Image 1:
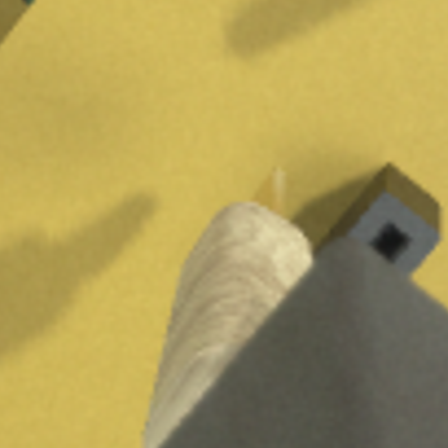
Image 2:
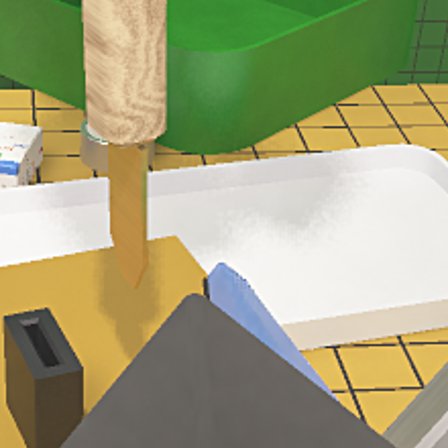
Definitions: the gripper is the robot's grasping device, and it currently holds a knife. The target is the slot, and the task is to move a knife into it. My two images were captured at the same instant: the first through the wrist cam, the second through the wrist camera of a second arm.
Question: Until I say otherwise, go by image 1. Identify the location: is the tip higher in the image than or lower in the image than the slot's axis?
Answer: higher
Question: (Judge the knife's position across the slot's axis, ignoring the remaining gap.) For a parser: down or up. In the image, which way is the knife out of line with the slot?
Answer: up
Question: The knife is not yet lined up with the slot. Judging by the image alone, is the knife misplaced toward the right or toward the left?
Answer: Toward the left
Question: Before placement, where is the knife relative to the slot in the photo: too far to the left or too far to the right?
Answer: It's too far to the left.
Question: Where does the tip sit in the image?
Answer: (251, 203)
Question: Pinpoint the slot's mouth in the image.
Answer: (360, 277)
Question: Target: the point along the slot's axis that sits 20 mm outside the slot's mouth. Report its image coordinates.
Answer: (356, 313)
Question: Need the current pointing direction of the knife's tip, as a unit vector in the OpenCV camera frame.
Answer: [0.02, -0.23, 0.97]
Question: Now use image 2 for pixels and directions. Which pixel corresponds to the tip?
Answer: (129, 282)
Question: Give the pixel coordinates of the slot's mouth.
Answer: (41, 342)
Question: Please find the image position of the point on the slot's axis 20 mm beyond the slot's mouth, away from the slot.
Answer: (40, 257)
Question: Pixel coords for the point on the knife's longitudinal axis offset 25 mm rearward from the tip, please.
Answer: (127, 173)
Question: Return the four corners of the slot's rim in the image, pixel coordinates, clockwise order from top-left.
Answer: (24, 322), (37, 319), (60, 362), (47, 365)
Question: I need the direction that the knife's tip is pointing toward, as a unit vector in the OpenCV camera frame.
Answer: [0.01, 0.80, 0.60]
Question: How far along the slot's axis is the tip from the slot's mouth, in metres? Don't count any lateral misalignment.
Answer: 0.0111 m
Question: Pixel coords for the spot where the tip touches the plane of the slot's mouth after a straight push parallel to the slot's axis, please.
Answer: (127, 327)
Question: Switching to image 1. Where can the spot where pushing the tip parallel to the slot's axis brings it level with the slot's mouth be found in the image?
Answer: (258, 187)
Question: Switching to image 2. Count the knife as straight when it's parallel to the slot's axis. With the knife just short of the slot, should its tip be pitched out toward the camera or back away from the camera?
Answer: Out toward the camera
